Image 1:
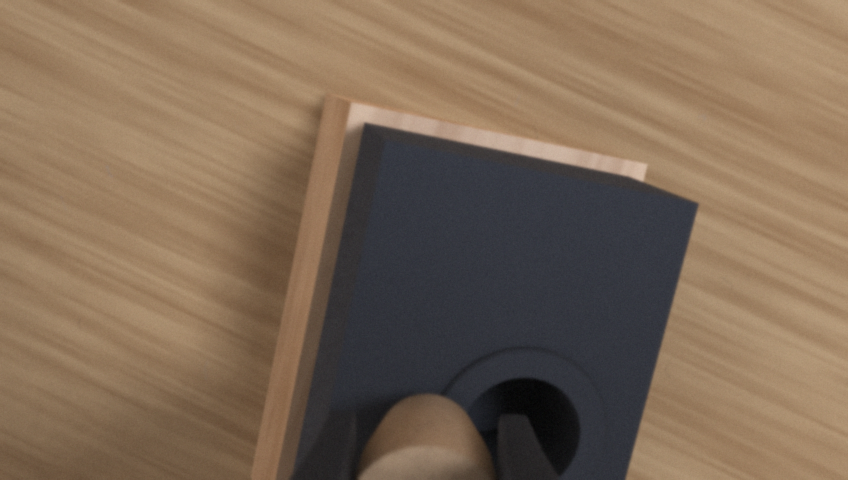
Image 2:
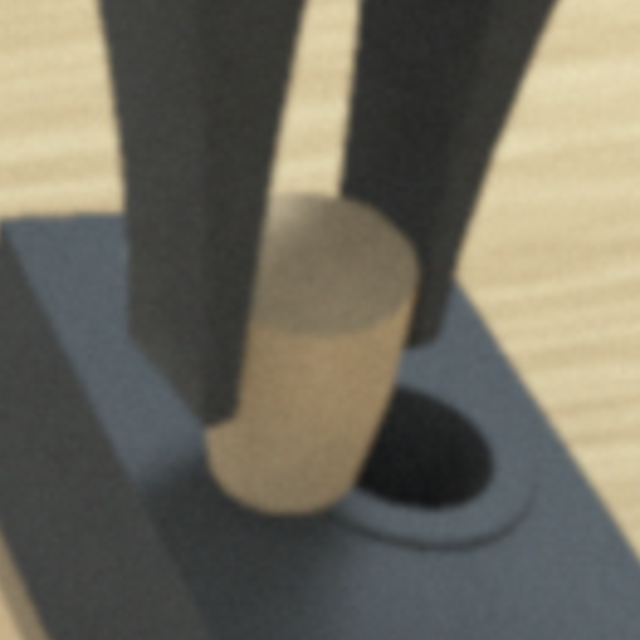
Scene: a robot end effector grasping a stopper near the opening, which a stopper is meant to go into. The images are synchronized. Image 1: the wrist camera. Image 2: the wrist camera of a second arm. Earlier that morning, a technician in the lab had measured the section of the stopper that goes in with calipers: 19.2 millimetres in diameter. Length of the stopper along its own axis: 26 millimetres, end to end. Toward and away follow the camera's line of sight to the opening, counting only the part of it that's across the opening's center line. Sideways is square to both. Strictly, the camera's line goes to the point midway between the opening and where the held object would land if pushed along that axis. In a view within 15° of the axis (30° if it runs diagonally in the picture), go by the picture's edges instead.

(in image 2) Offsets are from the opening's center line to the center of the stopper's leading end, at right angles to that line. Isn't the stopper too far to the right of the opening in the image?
No
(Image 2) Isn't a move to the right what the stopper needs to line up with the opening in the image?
Yes
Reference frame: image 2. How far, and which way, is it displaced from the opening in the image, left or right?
11.0 mm left
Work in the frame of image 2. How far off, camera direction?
10.5 mm too close to the camera.
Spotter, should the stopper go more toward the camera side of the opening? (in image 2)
No
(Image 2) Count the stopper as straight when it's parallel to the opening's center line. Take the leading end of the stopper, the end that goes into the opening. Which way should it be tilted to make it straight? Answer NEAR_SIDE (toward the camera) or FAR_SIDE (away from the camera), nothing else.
NEAR_SIDE
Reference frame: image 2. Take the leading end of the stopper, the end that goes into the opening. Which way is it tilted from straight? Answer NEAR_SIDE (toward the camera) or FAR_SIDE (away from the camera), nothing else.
FAR_SIDE
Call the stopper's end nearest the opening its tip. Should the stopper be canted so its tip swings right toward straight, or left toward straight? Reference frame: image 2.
Left
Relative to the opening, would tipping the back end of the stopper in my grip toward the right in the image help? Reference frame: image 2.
Yes
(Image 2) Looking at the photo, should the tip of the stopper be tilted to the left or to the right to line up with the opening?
To the left.
